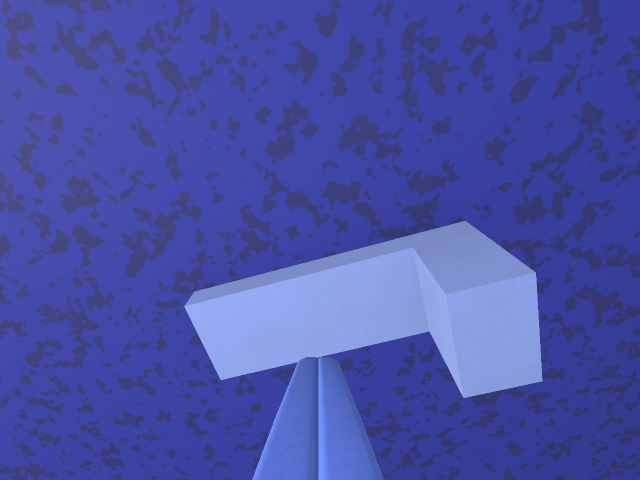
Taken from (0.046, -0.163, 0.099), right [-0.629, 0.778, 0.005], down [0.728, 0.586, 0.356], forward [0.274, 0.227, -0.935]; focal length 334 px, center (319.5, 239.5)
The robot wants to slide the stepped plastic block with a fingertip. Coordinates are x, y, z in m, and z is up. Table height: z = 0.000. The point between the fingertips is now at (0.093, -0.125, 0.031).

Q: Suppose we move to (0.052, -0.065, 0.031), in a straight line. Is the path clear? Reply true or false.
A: false
